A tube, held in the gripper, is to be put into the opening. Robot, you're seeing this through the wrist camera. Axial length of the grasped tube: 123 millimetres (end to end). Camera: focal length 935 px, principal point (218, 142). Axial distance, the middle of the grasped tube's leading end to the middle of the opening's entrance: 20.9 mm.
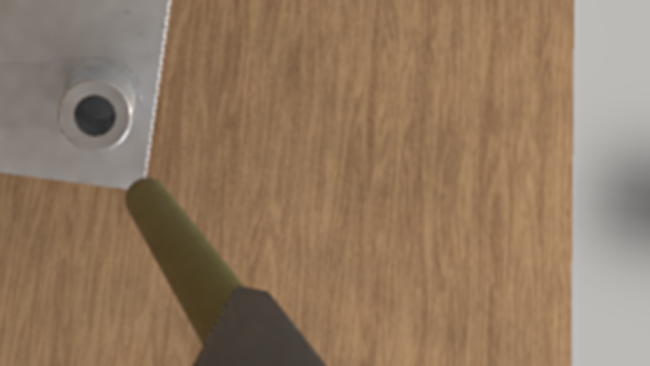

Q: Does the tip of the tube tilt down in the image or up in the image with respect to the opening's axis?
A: down

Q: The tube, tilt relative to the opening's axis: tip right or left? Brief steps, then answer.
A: Tip at (146, 199)
50 mm back along its center line: (182, 252)
If it were straight, that would be at (141, 264)
The difference has a component of 41.2 px right
At about 4.8 px/mm, that's 41.2 / 4.8 = 8.6 mm
Its back end leans asin(8.6 / 50) = 10° that way, so its tip points left
Answer: left

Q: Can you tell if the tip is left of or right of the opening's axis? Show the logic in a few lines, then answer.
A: Tip at (146, 199), opening at (94, 115)
Gap along the axis ≈ 20.9 mm
Pushed straight in, it lands at (148, 178)
Its miss has a component of 52.3 px right
Scale that way ≈ 3.59 px/mm
Offset = 52.3 / 3.59 = 14.6 mm
Answer: right

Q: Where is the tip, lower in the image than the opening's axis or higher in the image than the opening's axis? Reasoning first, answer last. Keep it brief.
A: Tip at (146, 199), opening at (94, 115)
Gap along the axis ≈ 20.9 mm
Pushed straight in, it lands at (148, 178)
Its miss has a component of 63.6 px down in the image
Scale that way ≈ 3.49 px/mm
Offset = 63.6 / 3.49 = 18.2 mm
Answer: lower
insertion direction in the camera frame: [-0.05, -0.21, 0.98]
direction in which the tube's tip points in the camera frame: [-0.22, -0.17, 0.96]
